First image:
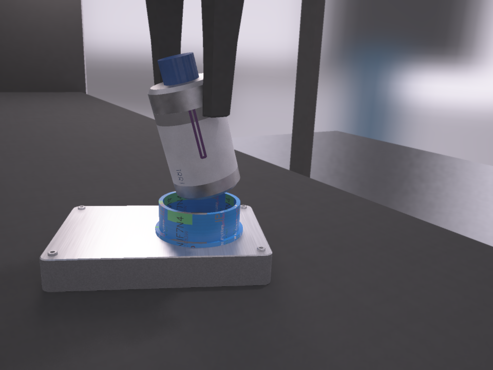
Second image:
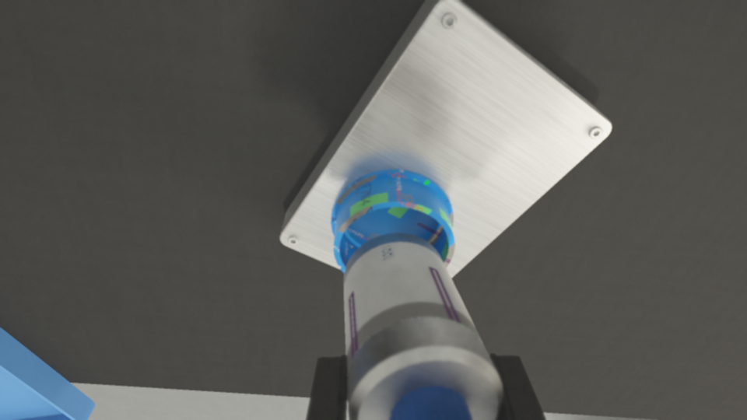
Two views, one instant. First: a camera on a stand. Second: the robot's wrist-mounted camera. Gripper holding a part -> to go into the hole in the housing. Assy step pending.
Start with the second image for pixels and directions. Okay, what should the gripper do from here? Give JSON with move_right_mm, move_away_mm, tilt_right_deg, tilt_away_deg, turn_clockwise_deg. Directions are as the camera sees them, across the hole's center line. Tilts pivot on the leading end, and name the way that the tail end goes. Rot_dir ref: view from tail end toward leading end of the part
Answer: {"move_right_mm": 0.8, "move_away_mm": -5.6, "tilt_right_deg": -6, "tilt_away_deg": 14, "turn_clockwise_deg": 0}
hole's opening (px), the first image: x=199, y=200
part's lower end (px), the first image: x=208, y=186
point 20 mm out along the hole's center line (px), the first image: x=200, y=164
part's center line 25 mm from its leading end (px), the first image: x=197, y=143
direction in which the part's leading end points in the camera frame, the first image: [0.20, 0.91, 0.37]
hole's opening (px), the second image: x=394, y=250
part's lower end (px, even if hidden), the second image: x=393, y=275
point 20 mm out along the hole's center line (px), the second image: x=397, y=293
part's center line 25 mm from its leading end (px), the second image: x=404, y=320
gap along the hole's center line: 0.69 cm
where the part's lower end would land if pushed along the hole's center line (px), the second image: x=392, y=261
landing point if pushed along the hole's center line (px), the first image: x=208, y=198
